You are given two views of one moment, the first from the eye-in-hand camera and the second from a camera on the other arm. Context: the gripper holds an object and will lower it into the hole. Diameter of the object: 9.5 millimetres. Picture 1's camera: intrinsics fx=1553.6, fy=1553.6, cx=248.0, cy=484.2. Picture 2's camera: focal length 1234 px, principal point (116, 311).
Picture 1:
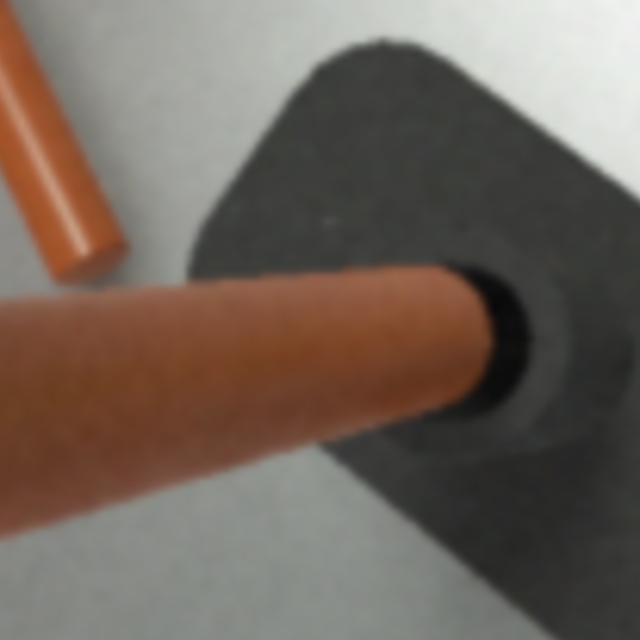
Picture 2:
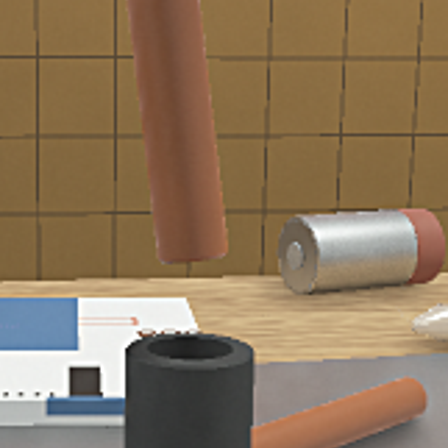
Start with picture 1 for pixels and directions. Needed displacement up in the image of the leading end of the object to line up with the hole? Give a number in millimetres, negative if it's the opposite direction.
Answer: 0.0
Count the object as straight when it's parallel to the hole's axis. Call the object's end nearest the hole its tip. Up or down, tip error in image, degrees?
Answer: Up 6°
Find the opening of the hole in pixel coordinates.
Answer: (452, 343)
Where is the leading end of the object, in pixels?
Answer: (423, 337)
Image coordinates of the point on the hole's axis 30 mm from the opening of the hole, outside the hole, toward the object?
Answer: (337, 325)
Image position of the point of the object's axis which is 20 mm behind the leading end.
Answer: (296, 361)
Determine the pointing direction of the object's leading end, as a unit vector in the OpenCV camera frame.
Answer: [0.46, -0.15, 0.88]
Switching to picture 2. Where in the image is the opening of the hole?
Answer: (189, 348)
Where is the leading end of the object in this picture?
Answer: (193, 258)
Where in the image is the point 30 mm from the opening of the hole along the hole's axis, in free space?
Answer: (194, 128)
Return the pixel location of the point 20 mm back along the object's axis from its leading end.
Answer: (175, 108)
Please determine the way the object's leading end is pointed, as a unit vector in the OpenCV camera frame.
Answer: [0.13, 0.98, 0.14]
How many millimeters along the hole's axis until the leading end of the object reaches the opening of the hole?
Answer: 12.7 mm
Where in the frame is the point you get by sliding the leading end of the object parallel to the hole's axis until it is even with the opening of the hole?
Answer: (191, 349)
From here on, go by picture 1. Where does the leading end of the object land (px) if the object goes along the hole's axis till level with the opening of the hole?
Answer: (463, 343)
